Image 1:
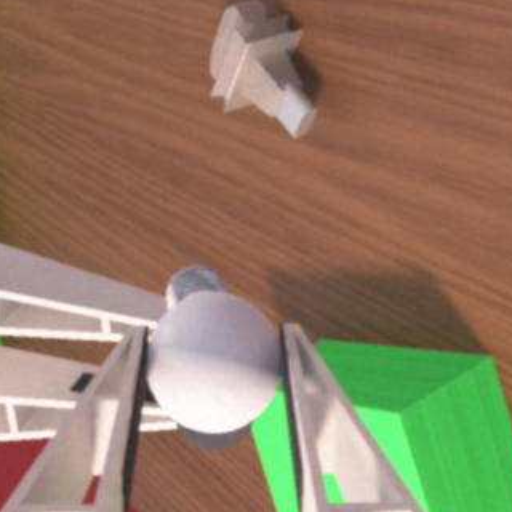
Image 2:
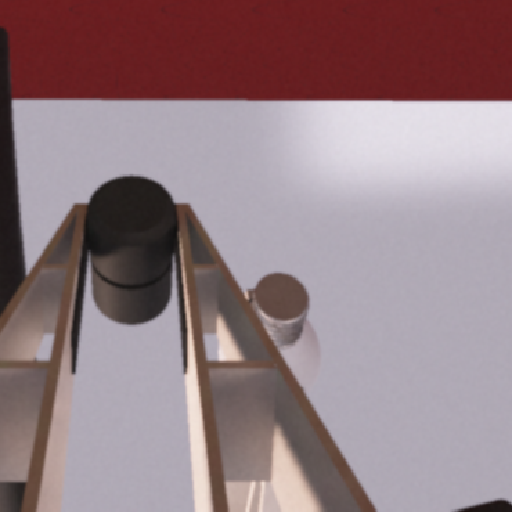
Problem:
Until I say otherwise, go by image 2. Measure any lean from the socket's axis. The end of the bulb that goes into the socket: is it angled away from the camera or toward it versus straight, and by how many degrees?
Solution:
Toward the camera, 4°

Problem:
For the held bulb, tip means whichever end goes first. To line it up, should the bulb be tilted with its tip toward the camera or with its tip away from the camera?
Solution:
Tilt it 4° with its tip away from the camera.

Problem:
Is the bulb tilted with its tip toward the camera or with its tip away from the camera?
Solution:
It's tilted 4° with its tip toward the camera.

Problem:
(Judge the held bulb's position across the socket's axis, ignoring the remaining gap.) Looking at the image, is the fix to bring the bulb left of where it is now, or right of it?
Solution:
The fix is to bring it left.

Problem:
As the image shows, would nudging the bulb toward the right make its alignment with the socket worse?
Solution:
Yes

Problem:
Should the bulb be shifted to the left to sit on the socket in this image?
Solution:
Yes
